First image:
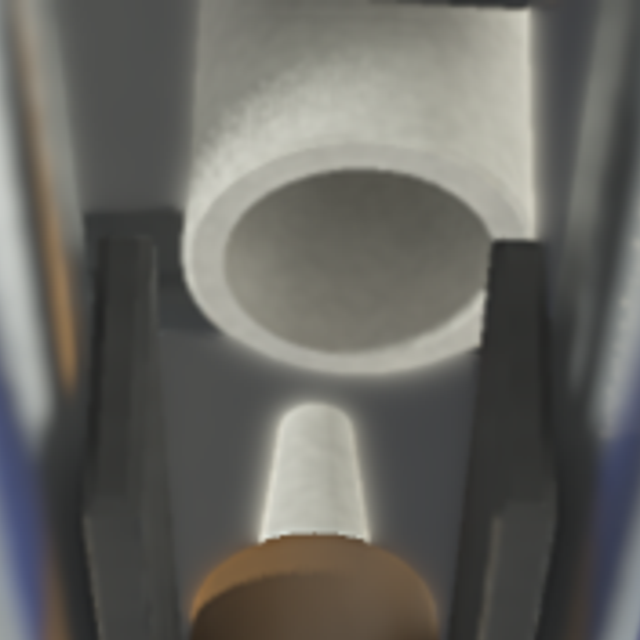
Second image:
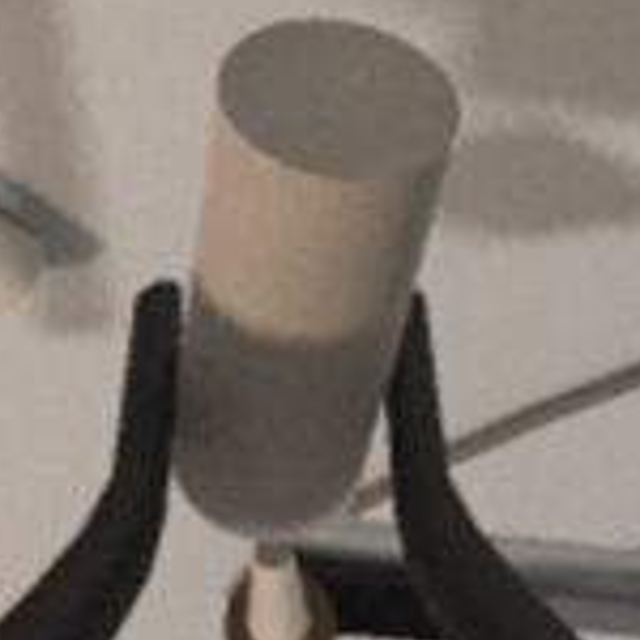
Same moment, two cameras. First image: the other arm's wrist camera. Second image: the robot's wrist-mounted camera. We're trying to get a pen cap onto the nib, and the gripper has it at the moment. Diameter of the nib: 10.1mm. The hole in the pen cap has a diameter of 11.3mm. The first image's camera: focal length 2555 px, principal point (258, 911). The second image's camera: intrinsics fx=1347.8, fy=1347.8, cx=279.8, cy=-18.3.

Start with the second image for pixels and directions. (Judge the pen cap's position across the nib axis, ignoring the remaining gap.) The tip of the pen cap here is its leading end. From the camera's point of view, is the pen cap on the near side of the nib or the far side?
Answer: The far side.
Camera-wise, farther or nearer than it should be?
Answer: Farther
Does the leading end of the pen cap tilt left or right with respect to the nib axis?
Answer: left
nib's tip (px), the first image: (315, 430)
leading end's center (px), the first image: (359, 266)
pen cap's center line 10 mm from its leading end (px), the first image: (362, 90)
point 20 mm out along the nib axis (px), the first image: (318, 122)
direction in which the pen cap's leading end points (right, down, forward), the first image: [-0.03, 0.88, -0.47]
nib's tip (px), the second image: (272, 551)
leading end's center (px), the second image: (266, 454)
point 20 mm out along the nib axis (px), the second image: (259, 391)
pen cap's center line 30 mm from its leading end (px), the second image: (324, 163)
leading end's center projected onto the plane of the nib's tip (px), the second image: (272, 530)
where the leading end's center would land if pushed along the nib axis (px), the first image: (360, 431)
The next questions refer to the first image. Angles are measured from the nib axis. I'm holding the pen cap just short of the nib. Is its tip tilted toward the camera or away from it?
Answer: Away from the camera.
